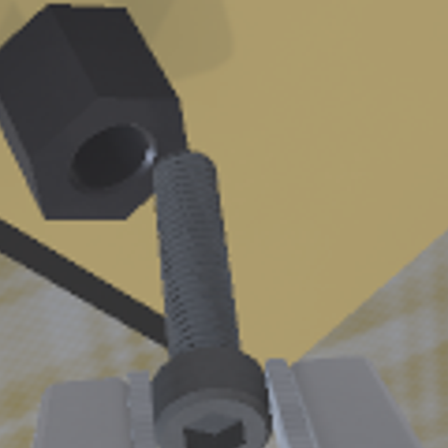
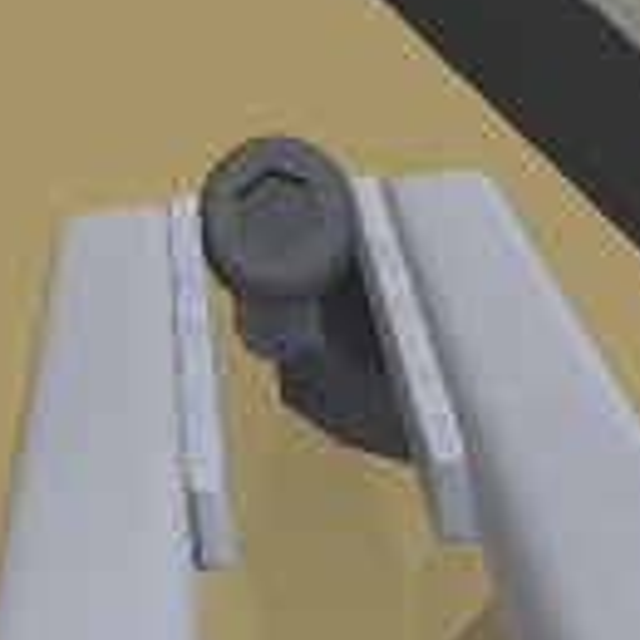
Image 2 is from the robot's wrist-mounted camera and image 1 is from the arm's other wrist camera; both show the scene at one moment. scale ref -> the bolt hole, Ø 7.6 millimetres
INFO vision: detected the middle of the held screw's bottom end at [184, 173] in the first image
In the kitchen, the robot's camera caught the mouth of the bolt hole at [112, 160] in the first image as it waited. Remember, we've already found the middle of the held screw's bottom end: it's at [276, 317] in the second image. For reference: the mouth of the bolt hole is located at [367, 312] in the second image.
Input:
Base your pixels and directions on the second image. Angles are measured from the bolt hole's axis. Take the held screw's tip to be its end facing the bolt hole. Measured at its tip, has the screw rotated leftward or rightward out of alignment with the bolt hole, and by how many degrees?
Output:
Leftward, 18°
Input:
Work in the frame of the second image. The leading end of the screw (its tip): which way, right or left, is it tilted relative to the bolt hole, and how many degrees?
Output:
Left, 18°
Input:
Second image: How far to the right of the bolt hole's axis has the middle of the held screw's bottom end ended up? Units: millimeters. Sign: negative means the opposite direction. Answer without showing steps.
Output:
-5.2
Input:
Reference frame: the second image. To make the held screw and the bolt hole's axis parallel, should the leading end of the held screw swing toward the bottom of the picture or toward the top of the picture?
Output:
Down
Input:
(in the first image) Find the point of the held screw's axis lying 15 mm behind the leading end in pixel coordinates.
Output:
[198, 296]
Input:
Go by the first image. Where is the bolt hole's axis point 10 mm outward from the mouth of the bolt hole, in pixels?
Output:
[153, 238]
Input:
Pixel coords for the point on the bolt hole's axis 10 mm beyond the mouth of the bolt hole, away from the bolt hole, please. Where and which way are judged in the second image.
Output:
[323, 275]
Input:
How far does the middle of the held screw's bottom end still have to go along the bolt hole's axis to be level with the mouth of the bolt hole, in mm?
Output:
4.5 mm
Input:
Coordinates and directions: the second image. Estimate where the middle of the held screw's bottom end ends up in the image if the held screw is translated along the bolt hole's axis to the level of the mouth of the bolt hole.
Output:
[297, 333]
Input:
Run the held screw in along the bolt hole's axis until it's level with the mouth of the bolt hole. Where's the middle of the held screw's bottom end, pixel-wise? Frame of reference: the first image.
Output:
[165, 139]
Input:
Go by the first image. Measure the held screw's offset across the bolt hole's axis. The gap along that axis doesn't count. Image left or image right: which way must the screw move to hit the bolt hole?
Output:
Image left
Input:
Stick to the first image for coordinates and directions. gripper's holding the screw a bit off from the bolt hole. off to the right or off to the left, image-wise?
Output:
to the right
